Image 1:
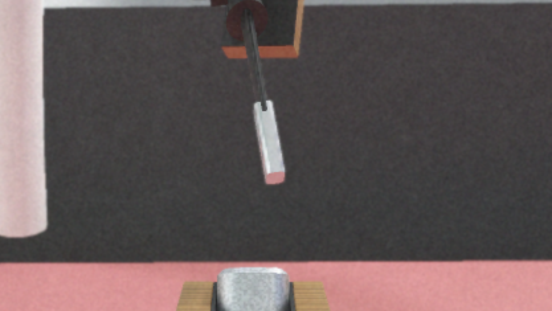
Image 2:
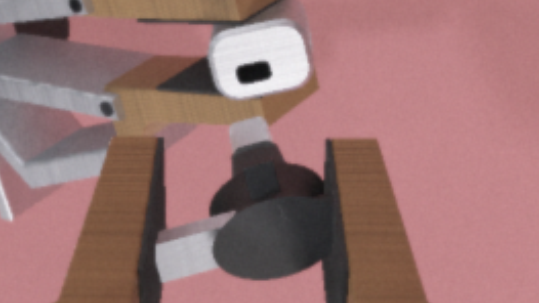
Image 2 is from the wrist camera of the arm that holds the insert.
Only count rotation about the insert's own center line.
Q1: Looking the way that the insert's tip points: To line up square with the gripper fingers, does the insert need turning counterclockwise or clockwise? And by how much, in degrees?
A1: 15° clockwise
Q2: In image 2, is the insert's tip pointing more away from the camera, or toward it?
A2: away
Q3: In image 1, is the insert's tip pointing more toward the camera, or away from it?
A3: toward
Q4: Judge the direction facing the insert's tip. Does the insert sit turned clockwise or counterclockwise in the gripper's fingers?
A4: clockwise
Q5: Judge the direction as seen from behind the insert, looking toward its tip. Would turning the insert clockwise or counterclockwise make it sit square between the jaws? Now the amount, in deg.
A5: 15° clockwise
